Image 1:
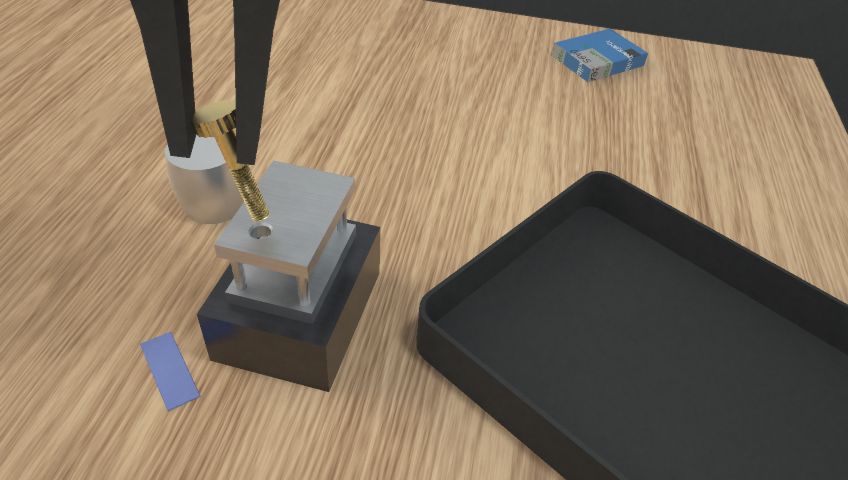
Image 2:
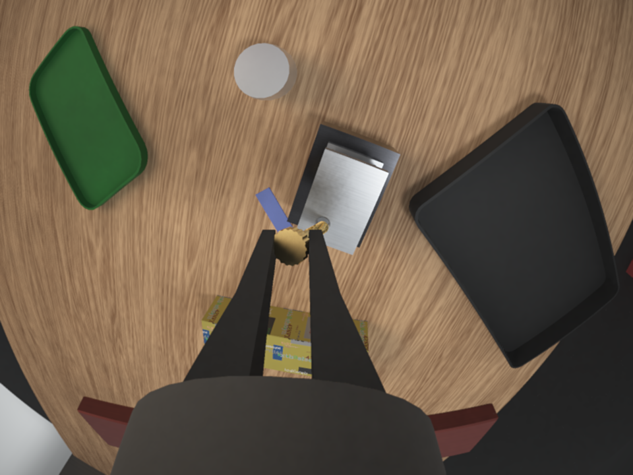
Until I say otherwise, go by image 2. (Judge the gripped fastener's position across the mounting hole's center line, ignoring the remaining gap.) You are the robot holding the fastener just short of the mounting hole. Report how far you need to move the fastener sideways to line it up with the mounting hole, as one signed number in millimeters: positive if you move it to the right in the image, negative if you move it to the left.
-1 mm
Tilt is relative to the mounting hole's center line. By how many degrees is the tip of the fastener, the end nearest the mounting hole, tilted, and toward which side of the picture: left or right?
17° to the right
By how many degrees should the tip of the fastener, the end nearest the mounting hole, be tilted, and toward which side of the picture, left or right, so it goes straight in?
17° to the left
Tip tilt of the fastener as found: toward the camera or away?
As found, the tip is tilted 6° away from the camera.
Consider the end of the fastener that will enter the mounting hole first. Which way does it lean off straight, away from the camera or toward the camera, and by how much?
Away from the camera, 6°
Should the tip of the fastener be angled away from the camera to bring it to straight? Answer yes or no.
no
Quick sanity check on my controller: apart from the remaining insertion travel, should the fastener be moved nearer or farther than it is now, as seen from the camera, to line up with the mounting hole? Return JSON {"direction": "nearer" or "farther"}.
{"direction": "farther"}
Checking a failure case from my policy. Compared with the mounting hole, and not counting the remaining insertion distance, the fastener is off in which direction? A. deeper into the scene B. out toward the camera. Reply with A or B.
B
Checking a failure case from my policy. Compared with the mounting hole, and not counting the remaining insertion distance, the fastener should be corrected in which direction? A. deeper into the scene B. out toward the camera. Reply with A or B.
A
